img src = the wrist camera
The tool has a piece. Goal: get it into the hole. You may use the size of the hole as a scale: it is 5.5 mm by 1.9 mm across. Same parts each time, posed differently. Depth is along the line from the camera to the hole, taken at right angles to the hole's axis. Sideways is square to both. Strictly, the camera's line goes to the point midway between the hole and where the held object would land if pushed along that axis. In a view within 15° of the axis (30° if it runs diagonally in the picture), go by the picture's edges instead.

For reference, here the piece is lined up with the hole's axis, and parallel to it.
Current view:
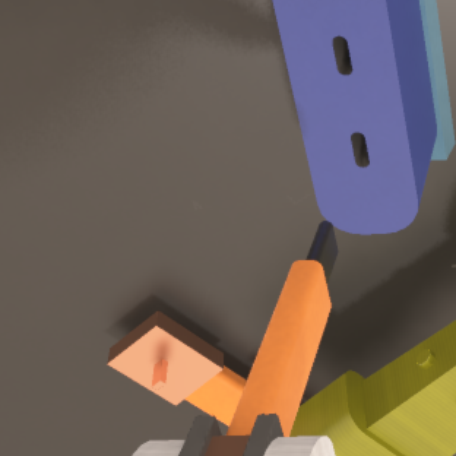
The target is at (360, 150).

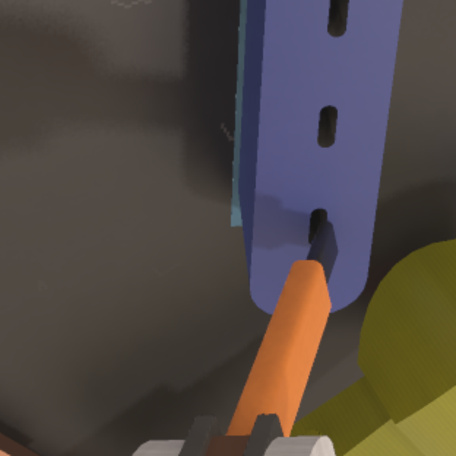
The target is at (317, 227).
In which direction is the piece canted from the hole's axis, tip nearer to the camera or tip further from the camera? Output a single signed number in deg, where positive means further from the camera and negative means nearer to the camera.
4
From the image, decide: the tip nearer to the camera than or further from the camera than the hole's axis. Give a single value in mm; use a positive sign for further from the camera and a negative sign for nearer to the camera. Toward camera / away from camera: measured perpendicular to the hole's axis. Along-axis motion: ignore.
1.5
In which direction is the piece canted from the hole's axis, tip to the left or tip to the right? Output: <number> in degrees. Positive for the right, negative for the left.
20
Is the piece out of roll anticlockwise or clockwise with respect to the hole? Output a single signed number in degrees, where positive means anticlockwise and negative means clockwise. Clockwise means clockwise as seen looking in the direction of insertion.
14
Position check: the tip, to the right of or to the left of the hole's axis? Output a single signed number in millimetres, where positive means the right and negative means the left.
1.0
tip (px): (329, 237)
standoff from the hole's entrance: 0.5 mm

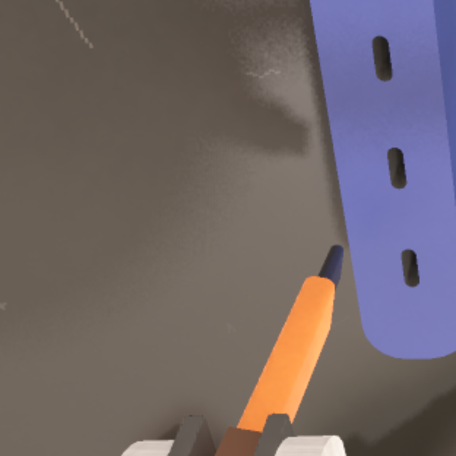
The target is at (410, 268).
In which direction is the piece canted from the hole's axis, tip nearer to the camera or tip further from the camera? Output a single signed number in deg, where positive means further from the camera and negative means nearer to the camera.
0
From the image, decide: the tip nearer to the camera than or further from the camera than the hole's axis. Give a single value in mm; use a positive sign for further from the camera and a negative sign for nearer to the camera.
-1.3
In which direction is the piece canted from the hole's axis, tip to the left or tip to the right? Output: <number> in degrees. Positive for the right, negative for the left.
0
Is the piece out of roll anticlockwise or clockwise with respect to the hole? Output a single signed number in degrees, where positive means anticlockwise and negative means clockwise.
-14
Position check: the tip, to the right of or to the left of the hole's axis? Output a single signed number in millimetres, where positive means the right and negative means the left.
-8.5
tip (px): (335, 262)
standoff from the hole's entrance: 5.4 mm

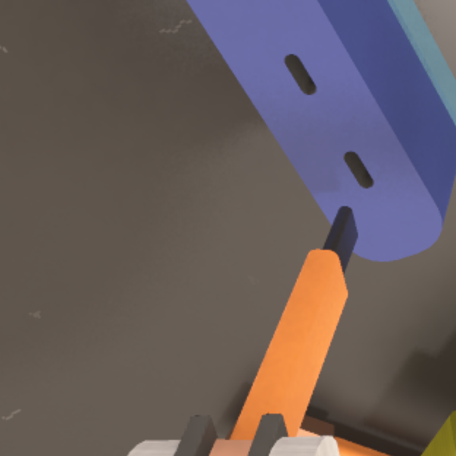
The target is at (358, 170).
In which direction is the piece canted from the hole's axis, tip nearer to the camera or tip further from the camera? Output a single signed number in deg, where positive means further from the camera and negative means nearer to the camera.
-7
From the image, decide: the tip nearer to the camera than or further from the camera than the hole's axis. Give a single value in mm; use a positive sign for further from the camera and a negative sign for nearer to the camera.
1.0
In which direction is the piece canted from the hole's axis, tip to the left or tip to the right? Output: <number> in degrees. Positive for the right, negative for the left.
0
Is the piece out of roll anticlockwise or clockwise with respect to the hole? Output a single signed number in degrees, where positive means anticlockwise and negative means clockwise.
-20
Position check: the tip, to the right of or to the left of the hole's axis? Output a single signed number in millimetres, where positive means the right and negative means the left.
1.1
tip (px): (348, 222)
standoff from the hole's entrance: 8.8 mm

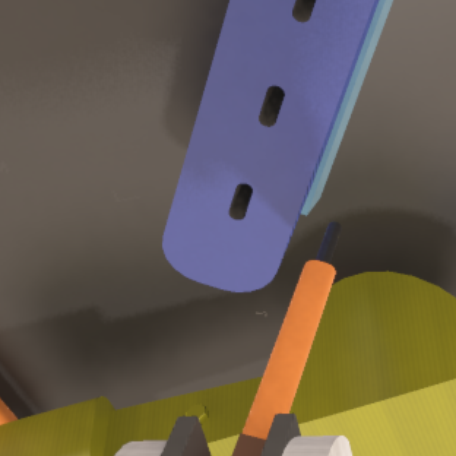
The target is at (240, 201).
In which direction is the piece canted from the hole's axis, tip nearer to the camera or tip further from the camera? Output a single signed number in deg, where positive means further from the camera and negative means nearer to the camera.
0
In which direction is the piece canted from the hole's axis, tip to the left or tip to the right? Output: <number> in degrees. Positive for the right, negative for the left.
0
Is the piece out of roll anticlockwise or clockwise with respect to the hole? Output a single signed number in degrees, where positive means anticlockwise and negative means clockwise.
1
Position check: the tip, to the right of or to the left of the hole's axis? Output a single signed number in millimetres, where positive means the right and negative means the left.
10.8
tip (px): (331, 237)
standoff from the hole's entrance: 1.1 mm

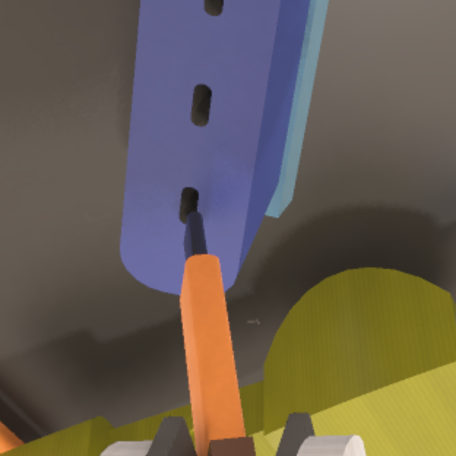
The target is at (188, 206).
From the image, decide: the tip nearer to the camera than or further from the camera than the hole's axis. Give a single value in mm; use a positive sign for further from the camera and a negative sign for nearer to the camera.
0.4
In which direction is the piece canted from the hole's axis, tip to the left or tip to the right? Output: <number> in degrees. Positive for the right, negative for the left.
-21
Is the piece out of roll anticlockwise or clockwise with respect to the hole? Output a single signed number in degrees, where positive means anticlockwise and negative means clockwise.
-1
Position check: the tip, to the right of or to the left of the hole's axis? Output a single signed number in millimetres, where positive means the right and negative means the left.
1.5
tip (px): (192, 228)
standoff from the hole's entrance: 2.7 mm

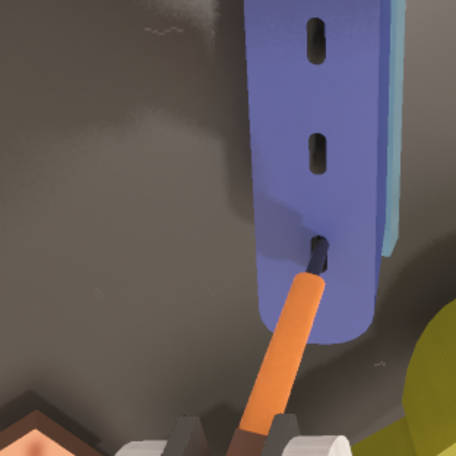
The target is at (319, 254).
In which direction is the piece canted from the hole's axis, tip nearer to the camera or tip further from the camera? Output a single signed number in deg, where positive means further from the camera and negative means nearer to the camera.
2
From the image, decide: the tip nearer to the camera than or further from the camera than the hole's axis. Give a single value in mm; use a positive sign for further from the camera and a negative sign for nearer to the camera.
0.0
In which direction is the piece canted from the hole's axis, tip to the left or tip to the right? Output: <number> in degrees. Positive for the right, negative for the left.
4
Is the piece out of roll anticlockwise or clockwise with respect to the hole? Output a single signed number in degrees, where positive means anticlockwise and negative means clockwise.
-15
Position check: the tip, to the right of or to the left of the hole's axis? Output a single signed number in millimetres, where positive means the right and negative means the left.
0.0
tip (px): (318, 256)
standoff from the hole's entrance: 0.3 mm

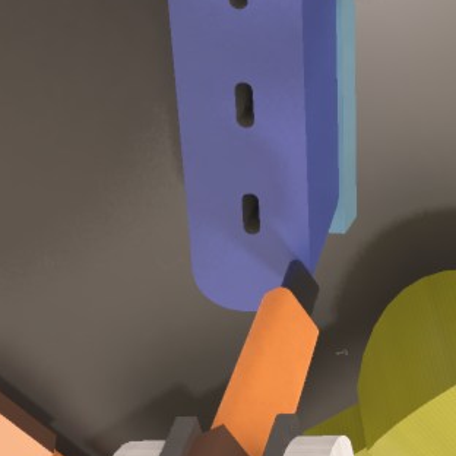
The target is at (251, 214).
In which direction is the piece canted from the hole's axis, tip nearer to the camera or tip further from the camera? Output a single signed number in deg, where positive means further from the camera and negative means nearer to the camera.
6
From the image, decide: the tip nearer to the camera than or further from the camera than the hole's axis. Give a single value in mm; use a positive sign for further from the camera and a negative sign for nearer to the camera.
5.5
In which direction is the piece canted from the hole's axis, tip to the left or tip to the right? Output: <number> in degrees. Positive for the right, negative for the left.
0
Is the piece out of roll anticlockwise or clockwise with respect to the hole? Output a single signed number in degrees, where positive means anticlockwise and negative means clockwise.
31
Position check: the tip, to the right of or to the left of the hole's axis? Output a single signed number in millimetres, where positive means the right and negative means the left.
8.2
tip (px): (304, 276)
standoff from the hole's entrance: 0.3 mm
